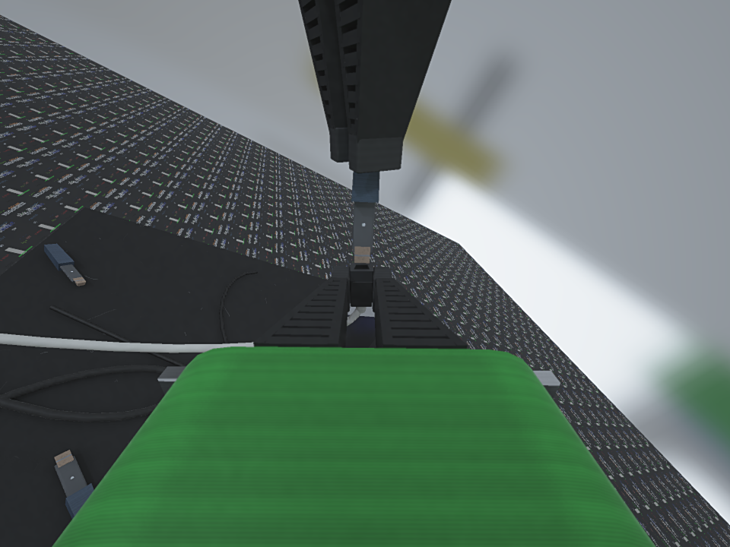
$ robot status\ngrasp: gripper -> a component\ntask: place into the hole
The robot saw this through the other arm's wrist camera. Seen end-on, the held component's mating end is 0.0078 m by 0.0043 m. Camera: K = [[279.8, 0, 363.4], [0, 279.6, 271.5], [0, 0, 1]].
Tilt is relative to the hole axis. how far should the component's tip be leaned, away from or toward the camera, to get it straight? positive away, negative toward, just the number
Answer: +9°
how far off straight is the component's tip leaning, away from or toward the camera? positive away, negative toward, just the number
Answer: -9°
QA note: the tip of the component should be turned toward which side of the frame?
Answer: Right
